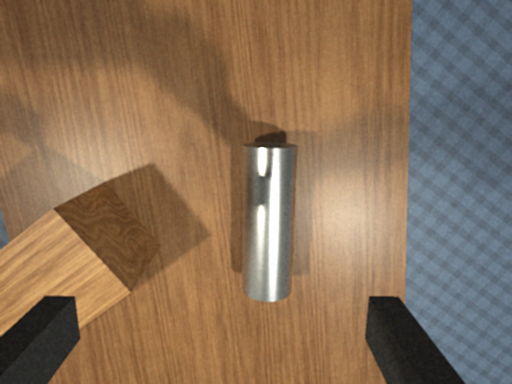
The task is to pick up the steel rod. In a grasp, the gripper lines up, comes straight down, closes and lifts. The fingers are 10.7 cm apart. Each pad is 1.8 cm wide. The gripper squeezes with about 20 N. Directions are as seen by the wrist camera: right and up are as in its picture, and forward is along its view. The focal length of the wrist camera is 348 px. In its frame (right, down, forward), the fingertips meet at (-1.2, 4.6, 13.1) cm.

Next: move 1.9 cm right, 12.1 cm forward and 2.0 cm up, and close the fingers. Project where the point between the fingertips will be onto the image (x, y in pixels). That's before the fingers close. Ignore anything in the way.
(264, 228)

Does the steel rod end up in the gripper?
Yes.

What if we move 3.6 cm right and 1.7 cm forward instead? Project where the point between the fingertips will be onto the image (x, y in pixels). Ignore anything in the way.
(312, 301)

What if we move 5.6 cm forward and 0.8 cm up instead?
(233, 263)

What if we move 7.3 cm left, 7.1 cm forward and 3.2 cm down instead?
(108, 326)
